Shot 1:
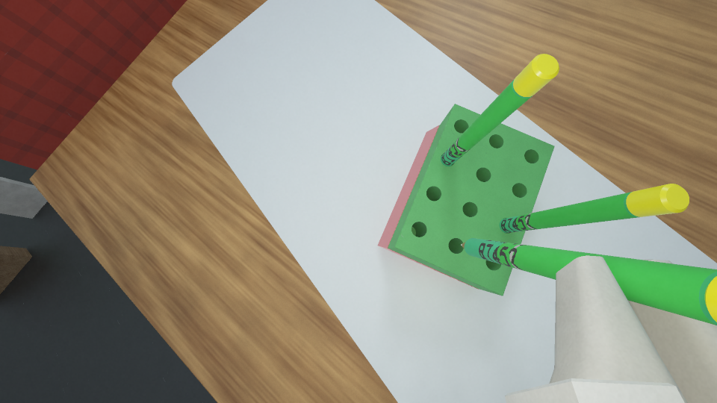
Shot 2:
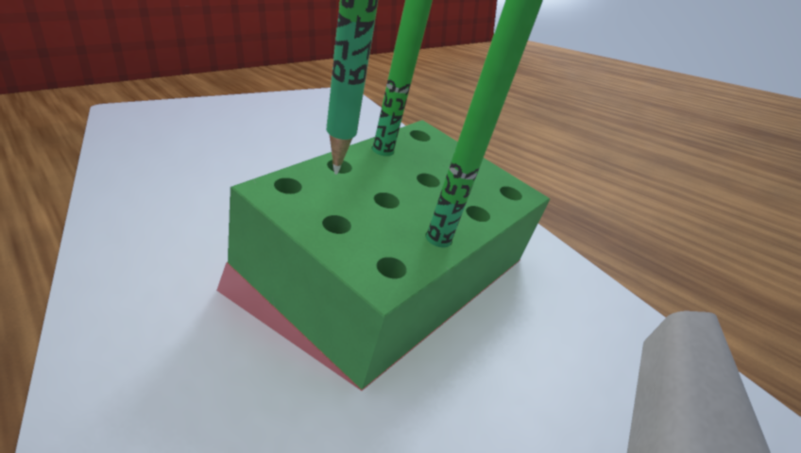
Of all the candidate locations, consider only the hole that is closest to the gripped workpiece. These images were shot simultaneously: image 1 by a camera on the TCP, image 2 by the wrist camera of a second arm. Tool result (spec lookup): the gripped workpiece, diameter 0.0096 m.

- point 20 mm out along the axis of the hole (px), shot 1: [468, 245]

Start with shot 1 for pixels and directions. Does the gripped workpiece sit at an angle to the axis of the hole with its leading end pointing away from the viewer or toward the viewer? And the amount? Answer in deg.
1° away

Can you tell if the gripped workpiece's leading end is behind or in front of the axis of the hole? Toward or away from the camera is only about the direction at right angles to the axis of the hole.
in front

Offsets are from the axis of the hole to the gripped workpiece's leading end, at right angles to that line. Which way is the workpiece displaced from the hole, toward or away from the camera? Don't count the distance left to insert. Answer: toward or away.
toward
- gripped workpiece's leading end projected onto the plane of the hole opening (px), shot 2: [327, 220]
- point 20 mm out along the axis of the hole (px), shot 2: [346, 177]
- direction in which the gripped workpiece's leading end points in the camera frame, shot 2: [-0.20, 0.72, 0.67]
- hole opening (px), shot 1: [456, 245]
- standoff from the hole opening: 20 mm
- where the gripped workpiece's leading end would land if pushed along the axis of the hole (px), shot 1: [450, 245]

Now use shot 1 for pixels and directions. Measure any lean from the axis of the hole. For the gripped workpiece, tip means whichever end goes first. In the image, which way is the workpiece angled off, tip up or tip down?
Tip up

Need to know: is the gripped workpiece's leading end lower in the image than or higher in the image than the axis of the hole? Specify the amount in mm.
0 mm

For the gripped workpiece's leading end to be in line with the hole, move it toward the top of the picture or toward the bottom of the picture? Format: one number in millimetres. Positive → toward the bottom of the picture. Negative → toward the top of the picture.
0
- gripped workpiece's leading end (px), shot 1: [461, 244]
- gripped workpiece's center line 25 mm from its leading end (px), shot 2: [344, 107]
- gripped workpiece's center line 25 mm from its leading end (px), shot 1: [479, 248]
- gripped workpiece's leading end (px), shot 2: [336, 173]
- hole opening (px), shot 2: [336, 224]
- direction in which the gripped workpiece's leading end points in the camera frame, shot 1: [-0.02, 0.07, 1.00]

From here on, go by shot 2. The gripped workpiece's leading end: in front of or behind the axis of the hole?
behind

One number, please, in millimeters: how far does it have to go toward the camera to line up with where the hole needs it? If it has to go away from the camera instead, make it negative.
+1 mm
